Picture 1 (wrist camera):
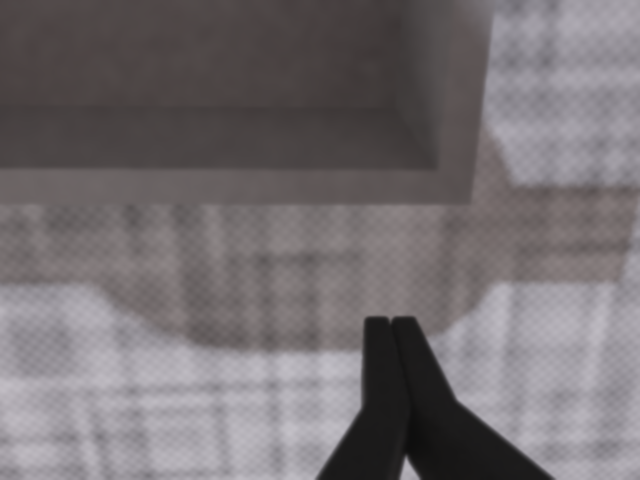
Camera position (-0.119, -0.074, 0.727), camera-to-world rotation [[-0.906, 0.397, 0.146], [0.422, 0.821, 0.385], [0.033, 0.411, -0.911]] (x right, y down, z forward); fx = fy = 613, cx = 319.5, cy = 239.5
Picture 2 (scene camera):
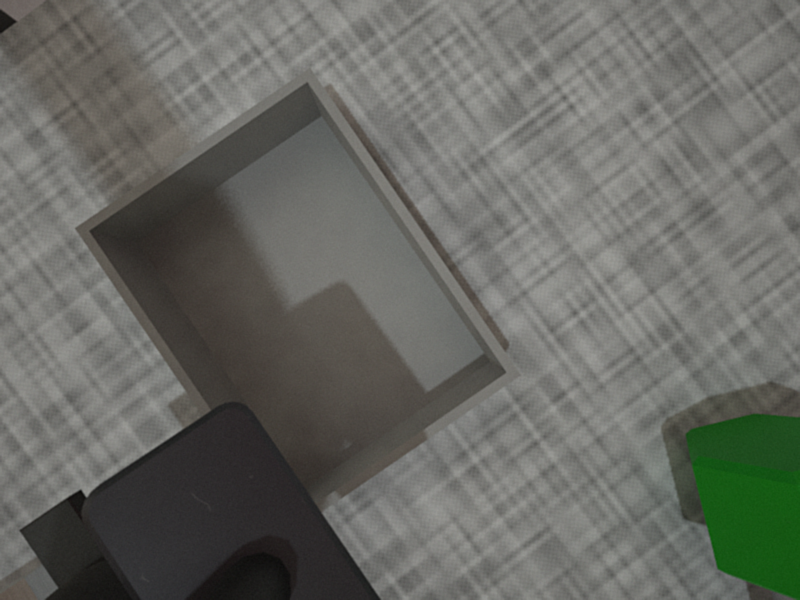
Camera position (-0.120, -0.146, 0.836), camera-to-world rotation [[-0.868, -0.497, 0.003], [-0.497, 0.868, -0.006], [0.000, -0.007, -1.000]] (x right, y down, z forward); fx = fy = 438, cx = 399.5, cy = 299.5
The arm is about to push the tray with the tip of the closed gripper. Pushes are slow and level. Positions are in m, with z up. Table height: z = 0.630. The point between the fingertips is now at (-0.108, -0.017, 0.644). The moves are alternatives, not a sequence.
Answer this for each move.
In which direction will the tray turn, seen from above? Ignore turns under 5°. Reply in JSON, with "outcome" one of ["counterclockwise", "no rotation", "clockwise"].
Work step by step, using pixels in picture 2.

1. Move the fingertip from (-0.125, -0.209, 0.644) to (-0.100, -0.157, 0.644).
Center of mass: (309, 301)
Path: (482, 182) to (372, 257)
The line of the push goes through the center of mass.
That leaves almost no lever to turn it.
Answer: {"outcome": "no rotation"}

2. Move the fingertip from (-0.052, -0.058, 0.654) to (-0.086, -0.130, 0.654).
Center of mass: (309, 301)
Path: (152, 404) to (311, 295)
The line of the push goes through the center of mass.
That leaves almost no lever to turn it.
Answer: {"outcome": "no rotation"}
